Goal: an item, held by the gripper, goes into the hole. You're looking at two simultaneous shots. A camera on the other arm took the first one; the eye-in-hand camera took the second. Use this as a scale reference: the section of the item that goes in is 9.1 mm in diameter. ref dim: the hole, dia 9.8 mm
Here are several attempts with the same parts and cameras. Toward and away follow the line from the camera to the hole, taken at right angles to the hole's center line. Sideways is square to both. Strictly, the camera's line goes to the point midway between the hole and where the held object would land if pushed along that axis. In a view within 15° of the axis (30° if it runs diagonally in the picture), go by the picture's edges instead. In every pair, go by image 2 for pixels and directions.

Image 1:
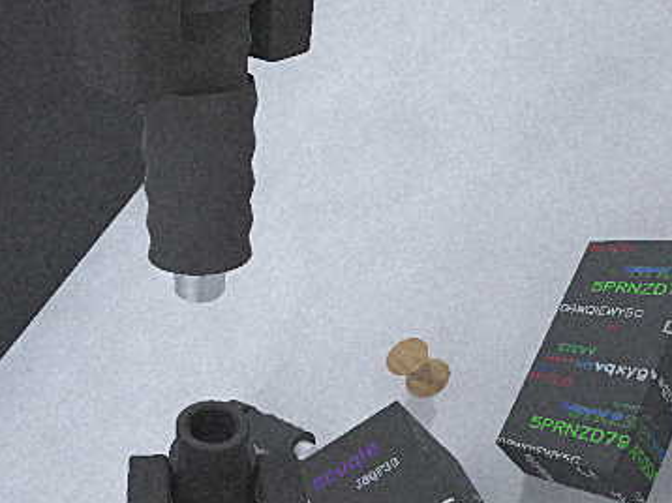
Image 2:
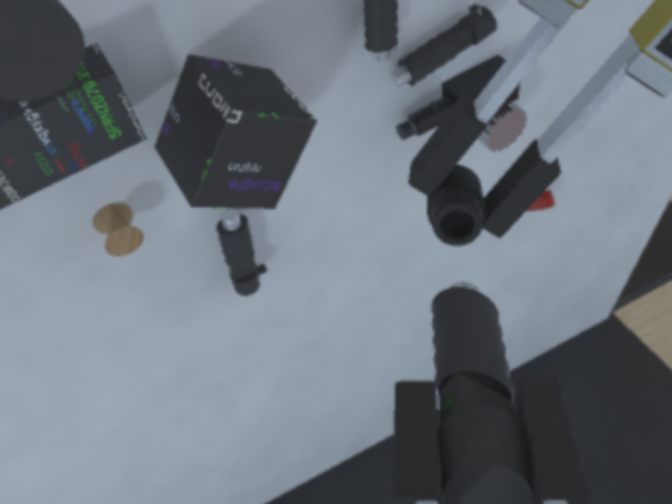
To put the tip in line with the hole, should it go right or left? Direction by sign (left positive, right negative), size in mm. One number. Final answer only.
-0.5
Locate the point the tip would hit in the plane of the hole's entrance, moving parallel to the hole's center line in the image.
[457, 237]
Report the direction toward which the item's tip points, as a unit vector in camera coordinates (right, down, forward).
[0.08, -0.44, 0.89]

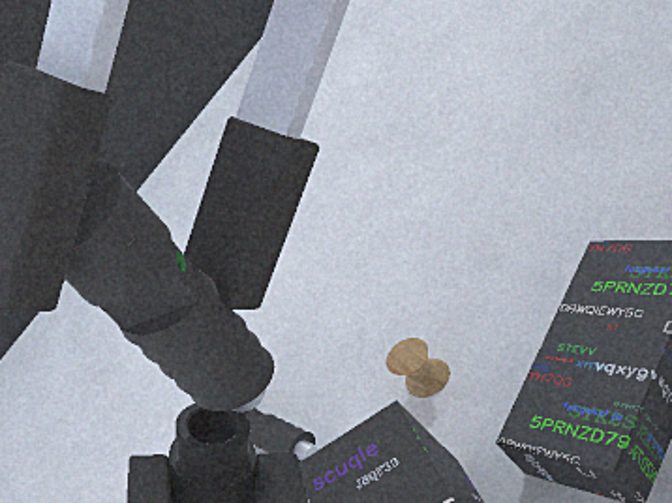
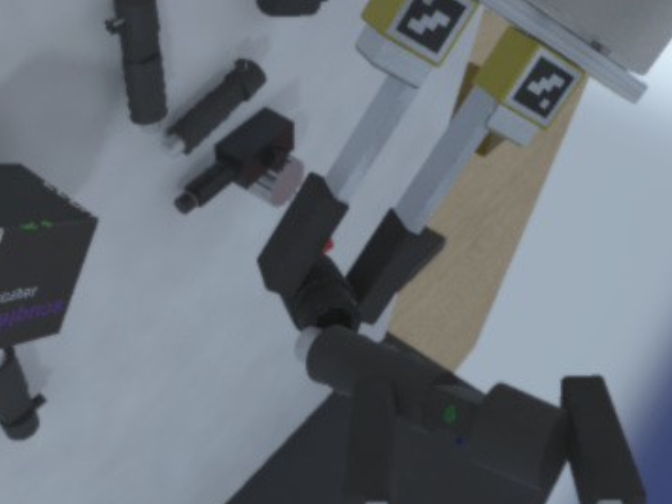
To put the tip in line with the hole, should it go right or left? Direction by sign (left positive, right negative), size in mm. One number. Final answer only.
-8.1
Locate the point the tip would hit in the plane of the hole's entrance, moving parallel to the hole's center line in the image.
[301, 335]
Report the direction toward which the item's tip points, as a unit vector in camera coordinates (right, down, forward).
[-0.78, -0.20, 0.59]

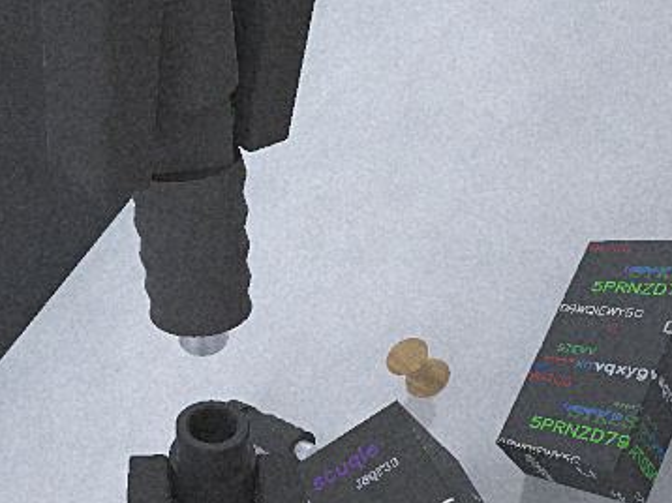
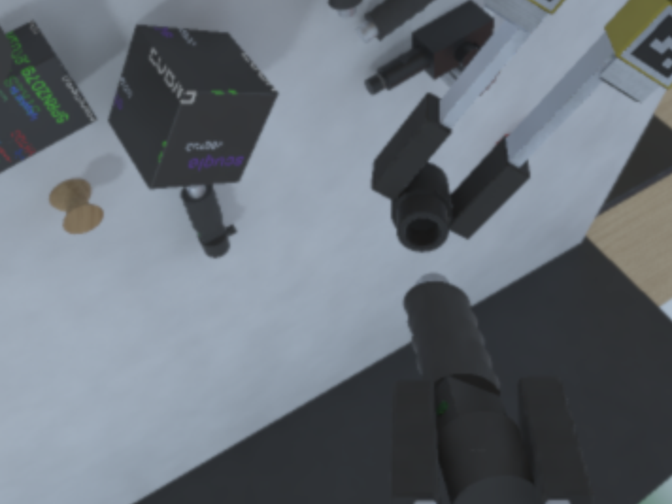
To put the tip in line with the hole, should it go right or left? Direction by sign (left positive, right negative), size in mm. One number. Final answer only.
1.3
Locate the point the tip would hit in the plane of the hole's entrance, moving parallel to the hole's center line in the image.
[427, 235]
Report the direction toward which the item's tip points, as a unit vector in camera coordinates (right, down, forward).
[-0.08, -0.51, 0.86]

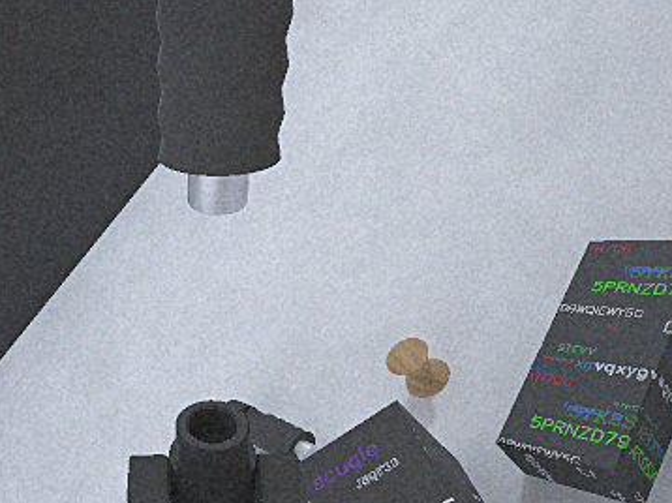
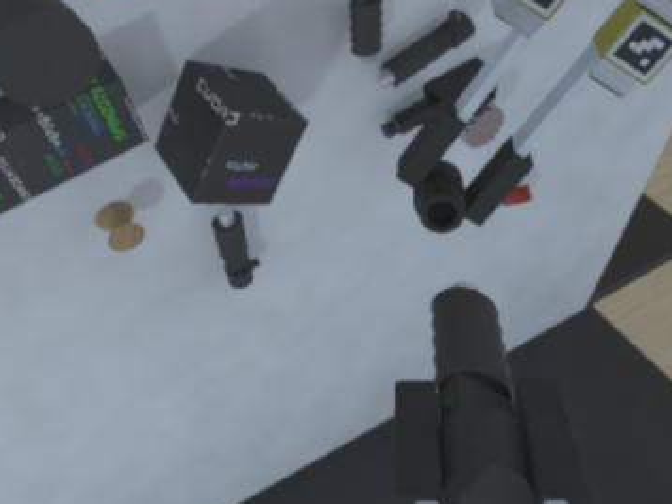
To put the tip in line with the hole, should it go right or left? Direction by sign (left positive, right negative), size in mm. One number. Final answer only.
2.7
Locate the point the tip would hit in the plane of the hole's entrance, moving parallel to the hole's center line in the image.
[448, 204]
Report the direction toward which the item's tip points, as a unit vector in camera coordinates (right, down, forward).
[0.08, -0.44, 0.89]
